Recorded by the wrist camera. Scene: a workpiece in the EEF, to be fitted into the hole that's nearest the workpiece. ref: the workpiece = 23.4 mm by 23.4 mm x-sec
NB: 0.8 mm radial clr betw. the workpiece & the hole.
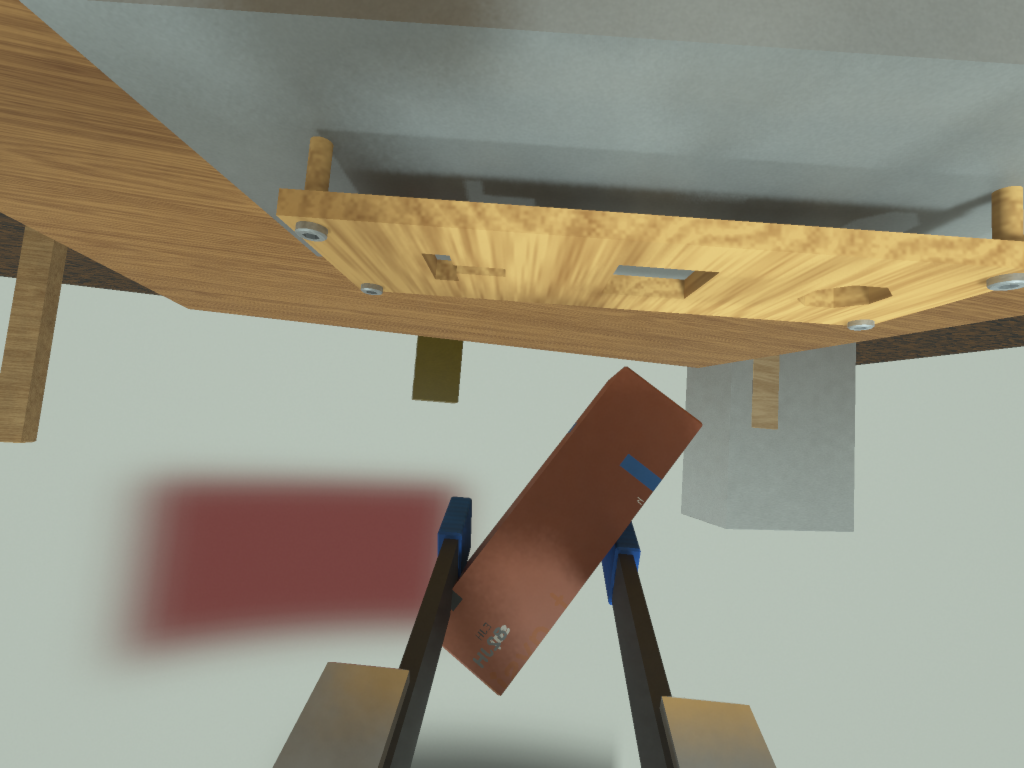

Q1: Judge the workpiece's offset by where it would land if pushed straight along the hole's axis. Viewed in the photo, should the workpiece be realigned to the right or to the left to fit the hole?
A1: Left
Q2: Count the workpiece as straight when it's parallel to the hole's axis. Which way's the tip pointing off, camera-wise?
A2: Away from the camera.
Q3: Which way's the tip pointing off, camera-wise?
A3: Away from the camera.
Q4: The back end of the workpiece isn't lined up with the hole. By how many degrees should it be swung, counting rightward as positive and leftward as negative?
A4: +32°
